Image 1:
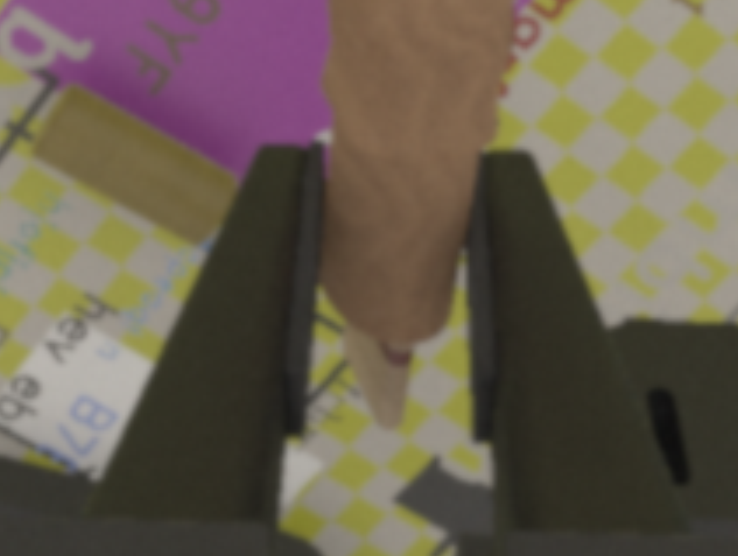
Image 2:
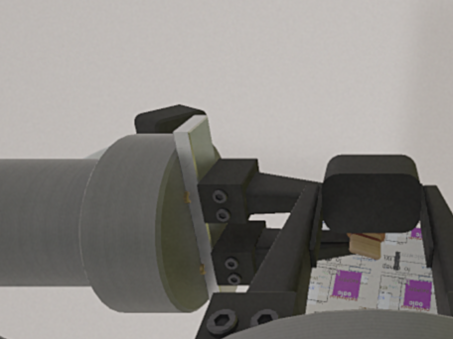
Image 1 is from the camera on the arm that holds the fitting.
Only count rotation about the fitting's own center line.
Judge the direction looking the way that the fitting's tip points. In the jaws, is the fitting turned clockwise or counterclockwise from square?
Counterclockwise
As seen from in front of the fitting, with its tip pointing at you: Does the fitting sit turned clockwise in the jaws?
Yes
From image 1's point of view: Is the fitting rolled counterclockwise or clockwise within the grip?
Counterclockwise
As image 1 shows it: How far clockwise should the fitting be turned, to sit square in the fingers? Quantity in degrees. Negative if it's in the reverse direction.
20.8
